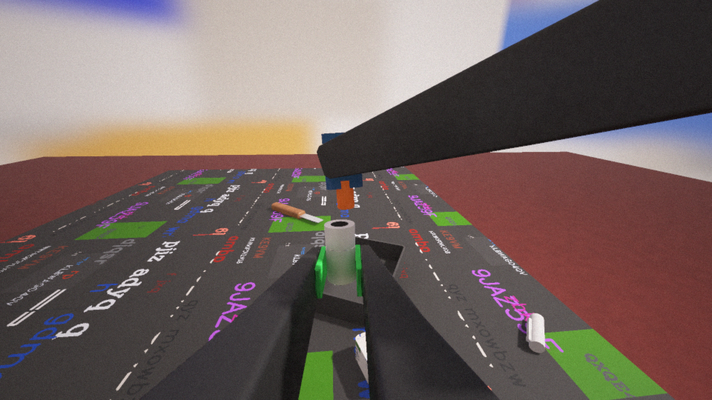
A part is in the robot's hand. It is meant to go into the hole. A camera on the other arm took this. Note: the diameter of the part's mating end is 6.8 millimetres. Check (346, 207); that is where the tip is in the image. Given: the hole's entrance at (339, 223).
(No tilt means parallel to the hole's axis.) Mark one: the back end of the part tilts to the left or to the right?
left

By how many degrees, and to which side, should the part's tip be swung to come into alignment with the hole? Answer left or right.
2 degrees, left

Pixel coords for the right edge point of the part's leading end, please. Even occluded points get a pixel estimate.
(354, 206)

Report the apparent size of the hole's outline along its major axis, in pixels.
18 px

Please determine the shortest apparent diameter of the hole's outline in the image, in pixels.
5 px

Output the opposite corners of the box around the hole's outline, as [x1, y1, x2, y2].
[330, 221, 348, 226]

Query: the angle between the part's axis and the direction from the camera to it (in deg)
76°

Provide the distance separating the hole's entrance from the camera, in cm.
10.8 cm

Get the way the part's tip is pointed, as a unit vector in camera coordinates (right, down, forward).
[0.07, 0.97, 0.22]

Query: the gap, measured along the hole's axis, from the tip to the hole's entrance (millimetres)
7.3 mm

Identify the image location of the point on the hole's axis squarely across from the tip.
(338, 206)

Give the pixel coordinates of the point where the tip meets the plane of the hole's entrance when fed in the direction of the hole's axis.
(346, 224)
